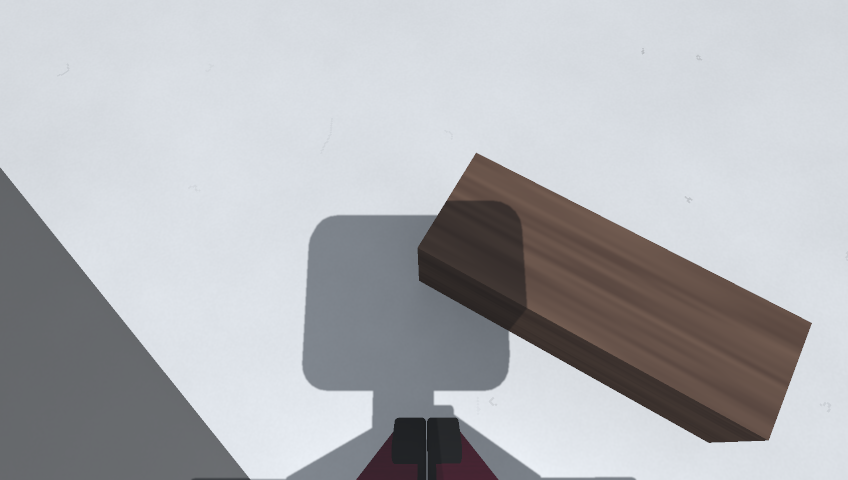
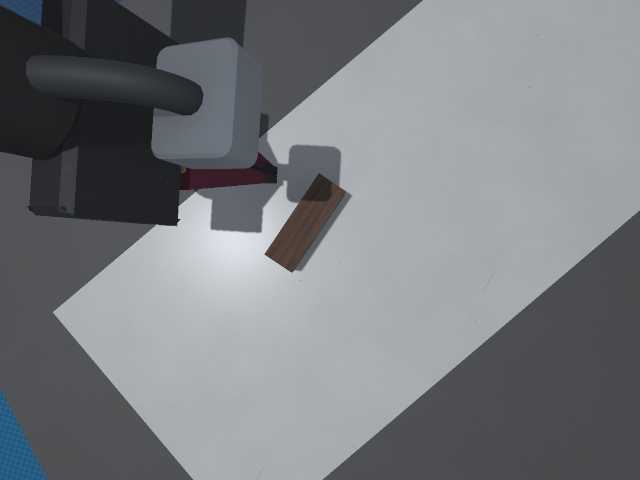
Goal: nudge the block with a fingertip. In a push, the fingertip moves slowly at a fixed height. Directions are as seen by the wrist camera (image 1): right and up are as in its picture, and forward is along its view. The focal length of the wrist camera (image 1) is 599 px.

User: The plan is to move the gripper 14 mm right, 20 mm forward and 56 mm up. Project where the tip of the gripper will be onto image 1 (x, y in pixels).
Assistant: [480, 197]

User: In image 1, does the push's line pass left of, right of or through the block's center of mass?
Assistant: Left of it

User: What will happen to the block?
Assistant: It slides, and turns clockwise by about 35° (seen from above).
